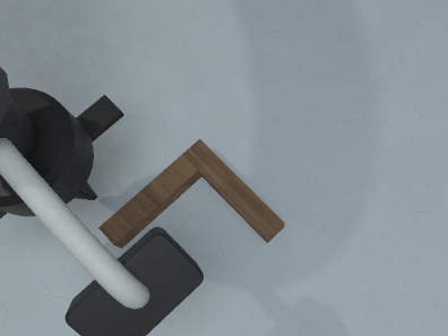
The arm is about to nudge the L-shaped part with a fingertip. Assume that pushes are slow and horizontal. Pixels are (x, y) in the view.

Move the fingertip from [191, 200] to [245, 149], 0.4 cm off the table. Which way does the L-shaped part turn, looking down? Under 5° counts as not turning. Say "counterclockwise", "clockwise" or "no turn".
no turn
